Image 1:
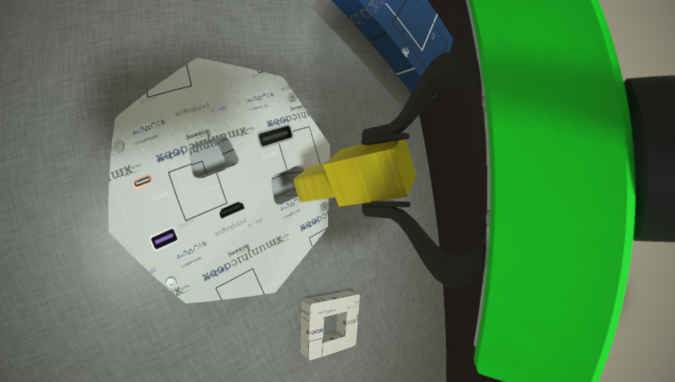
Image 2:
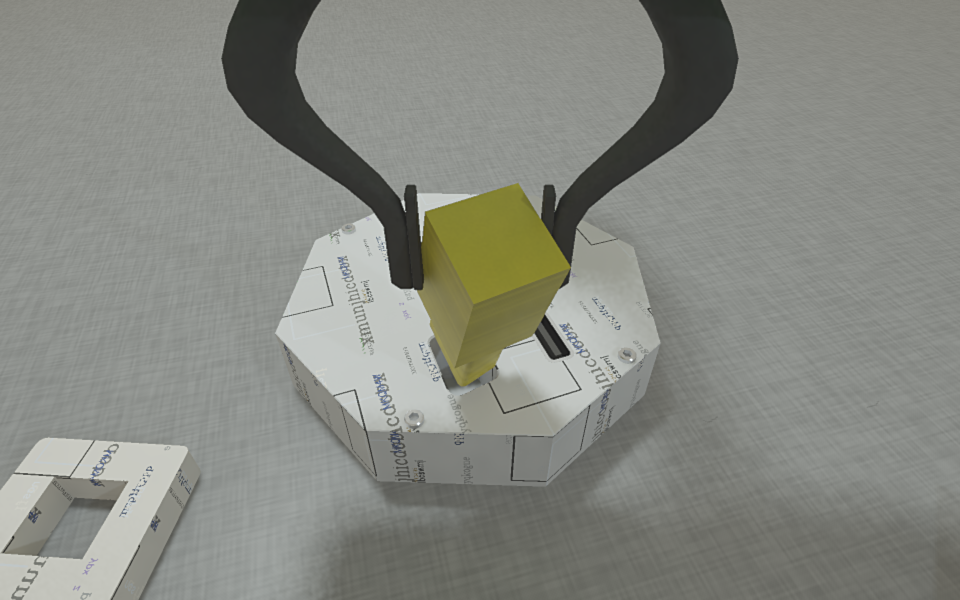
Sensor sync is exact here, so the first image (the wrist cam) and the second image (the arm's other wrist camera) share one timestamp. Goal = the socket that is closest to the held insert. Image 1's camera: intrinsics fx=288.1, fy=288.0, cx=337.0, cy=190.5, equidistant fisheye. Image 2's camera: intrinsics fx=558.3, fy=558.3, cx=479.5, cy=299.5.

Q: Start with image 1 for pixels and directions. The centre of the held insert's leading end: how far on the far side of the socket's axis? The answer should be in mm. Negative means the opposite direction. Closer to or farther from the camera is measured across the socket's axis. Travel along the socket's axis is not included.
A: +4.1

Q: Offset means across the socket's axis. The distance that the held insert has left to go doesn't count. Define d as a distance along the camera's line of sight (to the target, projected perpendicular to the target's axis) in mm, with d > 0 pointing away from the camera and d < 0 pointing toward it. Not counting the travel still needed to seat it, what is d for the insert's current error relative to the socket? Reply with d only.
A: 4.1

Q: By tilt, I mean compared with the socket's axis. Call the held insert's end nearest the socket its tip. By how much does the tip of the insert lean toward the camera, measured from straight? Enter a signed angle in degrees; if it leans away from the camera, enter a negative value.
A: 21°

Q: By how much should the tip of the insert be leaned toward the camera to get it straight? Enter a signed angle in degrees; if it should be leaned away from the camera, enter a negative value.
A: -21°

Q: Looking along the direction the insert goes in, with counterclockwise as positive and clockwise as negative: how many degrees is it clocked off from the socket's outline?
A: 7°

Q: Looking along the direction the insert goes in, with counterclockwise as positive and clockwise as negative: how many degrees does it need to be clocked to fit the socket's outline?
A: -7°

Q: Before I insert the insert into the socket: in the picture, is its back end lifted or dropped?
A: Lifted

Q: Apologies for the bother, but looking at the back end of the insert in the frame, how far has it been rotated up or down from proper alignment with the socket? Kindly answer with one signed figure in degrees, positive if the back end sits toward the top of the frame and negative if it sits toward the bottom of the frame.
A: +7°

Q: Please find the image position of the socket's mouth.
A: (290, 184)

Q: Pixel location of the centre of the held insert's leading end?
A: (305, 183)

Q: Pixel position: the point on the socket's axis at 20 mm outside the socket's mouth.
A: (309, 183)

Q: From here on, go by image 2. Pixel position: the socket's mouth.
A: (463, 358)

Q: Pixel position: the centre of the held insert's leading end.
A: (463, 347)

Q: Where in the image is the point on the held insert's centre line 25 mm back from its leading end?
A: (475, 310)

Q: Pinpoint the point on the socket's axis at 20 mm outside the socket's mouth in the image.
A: (462, 312)

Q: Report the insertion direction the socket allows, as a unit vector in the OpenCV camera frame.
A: [0.00, 0.75, 0.67]

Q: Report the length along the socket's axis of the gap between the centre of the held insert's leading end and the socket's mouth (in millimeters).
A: 9.6

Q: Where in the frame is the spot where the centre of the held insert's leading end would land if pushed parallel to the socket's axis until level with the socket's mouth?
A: (464, 368)

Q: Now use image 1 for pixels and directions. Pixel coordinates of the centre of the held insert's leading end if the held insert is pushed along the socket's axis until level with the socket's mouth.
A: (296, 183)

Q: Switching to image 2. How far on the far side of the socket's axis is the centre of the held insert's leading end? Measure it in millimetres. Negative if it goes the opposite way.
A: -4.1

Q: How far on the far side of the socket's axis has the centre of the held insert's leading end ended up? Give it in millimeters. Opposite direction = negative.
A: -4.1

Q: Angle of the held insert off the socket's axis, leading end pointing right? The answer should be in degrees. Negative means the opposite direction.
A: -8
